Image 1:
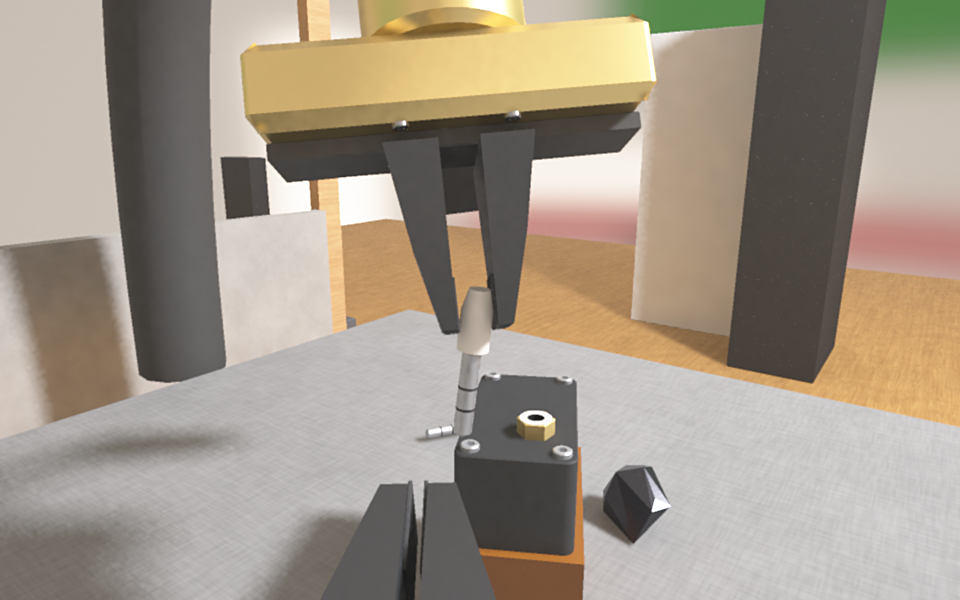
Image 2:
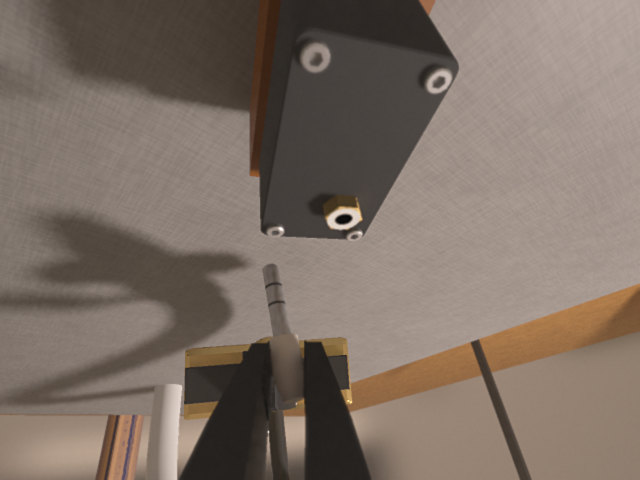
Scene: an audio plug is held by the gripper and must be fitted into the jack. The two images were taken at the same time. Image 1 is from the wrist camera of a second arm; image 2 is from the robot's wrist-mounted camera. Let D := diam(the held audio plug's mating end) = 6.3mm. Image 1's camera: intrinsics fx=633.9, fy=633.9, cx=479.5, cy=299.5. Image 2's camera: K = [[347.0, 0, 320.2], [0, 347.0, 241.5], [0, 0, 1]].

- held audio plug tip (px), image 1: x=461, y=433
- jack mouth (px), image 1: x=536, y=417
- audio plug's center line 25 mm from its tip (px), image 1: x=470, y=363
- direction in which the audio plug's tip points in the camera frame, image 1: [-0.12, 0.96, 0.25]
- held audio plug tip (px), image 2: x=269, y=266
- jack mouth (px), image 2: x=343, y=219
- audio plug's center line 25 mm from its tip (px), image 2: x=280, y=325
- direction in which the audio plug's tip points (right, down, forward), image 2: [-0.23, -0.81, 0.54]
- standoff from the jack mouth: 5 mm
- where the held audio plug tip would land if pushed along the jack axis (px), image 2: x=269, y=256
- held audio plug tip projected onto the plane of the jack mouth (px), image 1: x=462, y=446
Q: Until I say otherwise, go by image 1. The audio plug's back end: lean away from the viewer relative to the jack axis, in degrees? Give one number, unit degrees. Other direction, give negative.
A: 0
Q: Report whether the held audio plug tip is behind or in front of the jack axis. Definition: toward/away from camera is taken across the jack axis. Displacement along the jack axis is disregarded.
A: in front
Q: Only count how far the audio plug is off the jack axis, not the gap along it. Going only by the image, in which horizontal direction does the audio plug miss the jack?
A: Leftward
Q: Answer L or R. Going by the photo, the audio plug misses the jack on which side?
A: L
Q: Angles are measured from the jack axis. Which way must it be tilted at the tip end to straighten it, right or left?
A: right
